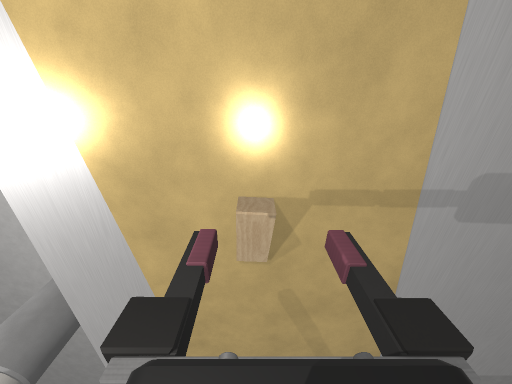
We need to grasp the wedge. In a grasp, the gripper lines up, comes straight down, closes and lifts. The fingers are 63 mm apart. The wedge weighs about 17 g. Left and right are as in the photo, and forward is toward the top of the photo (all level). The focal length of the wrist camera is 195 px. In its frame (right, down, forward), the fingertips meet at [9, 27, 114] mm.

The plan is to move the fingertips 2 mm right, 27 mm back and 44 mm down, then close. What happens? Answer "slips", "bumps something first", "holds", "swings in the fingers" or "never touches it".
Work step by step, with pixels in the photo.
Open fingertips: [231, 230] and [306, 230]
Their height above the table: 10 mm
Way in: clear.
The fingers overlap it by 8 mm from their tips.
Width at the pads: 28 mm
Once gripped, the pads press on it head-on.
Weight: about 17 g
Center of mass: [254, 228], 1 mm horizontally from the middle of where it's gripped
The pads can hold that.
Answer: holds

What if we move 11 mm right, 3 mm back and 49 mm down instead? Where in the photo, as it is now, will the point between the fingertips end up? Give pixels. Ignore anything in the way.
[281, 202]

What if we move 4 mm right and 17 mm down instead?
[275, 222]

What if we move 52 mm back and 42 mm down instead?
[266, 255]

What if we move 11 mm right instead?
[291, 238]

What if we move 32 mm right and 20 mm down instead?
[317, 219]

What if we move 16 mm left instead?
[243, 238]

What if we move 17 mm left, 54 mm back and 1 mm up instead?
[244, 301]
